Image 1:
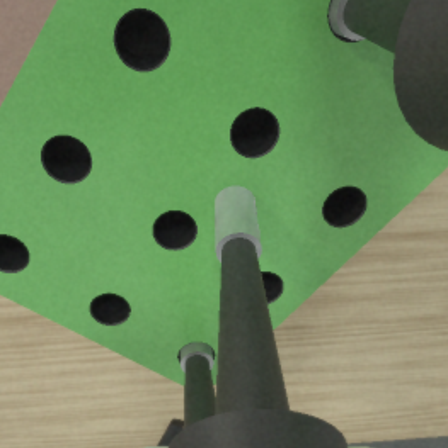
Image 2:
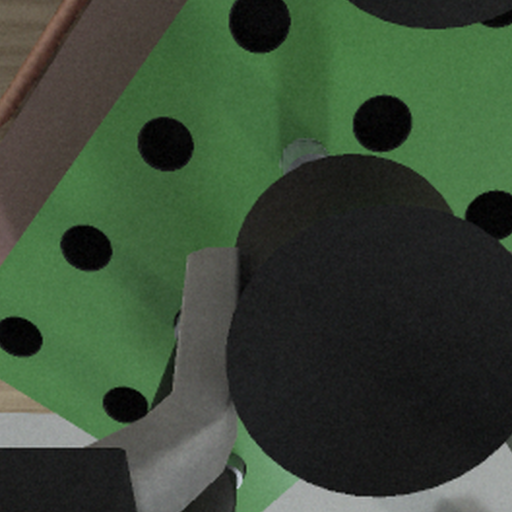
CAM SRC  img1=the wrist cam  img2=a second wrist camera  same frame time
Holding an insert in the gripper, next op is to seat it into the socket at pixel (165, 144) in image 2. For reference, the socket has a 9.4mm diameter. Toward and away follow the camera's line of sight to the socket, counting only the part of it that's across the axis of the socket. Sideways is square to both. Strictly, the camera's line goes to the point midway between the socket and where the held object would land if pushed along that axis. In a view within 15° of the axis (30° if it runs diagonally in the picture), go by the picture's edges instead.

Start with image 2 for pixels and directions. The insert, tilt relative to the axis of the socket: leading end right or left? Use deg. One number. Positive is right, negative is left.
-1

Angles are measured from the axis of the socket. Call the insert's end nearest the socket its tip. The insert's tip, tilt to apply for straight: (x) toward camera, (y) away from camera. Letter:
x

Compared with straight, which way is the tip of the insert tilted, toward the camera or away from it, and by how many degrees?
Away from the camera, 10°

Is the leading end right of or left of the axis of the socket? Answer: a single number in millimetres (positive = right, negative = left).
+25

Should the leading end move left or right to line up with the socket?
left

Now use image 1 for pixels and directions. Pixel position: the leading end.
[234, 202]

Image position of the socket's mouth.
[344, 207]

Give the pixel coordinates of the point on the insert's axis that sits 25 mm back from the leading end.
[241, 281]

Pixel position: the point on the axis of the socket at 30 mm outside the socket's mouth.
[400, 280]

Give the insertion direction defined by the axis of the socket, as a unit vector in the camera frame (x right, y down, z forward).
[-0.07, -0.56, 0.83]

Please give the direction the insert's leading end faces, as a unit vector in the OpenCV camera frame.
[0.00, -0.69, 0.72]

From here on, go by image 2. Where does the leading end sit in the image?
[304, 162]

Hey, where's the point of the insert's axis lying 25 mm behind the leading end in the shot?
[317, 194]

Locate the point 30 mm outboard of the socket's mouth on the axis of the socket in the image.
[127, 213]

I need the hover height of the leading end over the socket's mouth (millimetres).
1

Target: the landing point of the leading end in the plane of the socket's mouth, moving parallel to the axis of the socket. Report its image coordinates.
[304, 160]

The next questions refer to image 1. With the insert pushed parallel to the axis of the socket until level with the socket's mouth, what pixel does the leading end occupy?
[234, 200]

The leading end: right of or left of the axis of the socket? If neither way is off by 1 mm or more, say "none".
left

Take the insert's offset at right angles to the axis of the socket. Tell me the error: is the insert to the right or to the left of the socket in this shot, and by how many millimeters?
To the left, 20 millimeters
